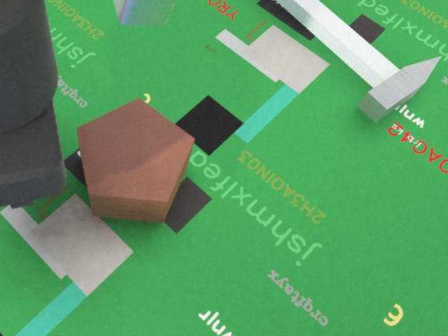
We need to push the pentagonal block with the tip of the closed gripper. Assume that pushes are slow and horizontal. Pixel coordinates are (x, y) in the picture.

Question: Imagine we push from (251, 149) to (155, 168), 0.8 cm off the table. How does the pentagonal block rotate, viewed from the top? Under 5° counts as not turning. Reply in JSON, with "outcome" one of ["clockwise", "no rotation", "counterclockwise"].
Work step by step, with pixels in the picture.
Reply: In the picture, it goes mostly left.
The center of mass is at (132, 163). Projected to the push's height, it's at (132, 171).
The push's line passes through the center of mass.
Pushing left, through the center of mass, slides it with almost no turn.
Answer: {"outcome": "no rotation"}
